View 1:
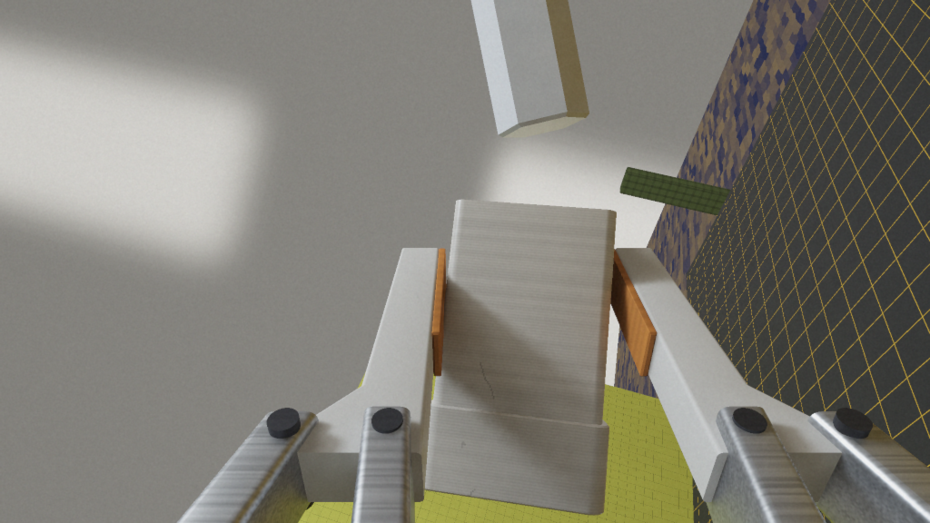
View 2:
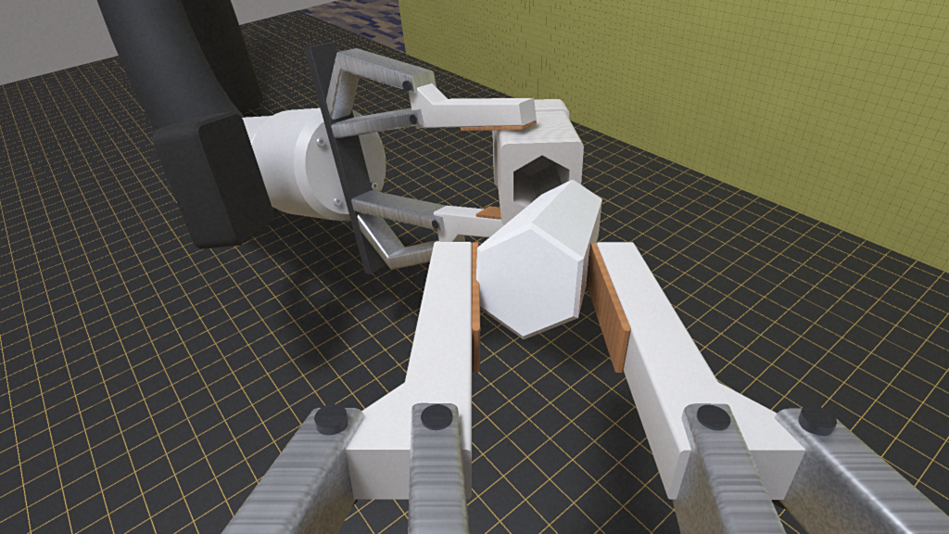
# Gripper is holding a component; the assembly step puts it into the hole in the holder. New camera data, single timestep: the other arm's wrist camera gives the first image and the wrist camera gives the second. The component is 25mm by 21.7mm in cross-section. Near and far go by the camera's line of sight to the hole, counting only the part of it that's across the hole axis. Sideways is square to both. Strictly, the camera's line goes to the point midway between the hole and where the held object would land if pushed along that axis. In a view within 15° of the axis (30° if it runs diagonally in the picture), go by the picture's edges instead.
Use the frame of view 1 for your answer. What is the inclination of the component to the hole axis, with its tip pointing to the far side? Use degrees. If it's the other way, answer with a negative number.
14
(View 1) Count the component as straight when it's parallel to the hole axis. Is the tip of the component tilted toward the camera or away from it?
away
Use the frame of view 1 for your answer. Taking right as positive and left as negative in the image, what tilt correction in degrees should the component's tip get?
-16°
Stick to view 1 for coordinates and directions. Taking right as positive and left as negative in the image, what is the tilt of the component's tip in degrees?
16°
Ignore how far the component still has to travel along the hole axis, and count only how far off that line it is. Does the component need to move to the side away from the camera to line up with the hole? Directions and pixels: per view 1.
No
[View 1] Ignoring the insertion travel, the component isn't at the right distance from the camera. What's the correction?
Bring it closer to the camera.
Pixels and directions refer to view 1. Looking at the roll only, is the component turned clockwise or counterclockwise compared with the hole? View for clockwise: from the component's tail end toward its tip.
Clockwise
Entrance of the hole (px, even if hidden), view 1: [535, 221]
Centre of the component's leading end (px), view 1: [543, 127]
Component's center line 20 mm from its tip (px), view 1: [529, 54]
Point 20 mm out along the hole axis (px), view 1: [542, 145]
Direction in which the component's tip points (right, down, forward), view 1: [0.20, 0.98, 0.06]
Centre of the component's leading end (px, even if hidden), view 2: [570, 213]
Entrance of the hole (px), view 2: [541, 185]
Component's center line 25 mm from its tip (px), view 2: [563, 225]
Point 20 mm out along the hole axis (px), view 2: [546, 205]
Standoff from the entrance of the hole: 28.1 mm
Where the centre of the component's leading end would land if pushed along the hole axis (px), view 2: [559, 184]
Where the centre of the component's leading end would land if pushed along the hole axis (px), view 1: [534, 228]
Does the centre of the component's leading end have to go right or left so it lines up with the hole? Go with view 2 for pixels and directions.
Left
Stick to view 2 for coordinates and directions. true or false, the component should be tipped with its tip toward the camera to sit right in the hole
true
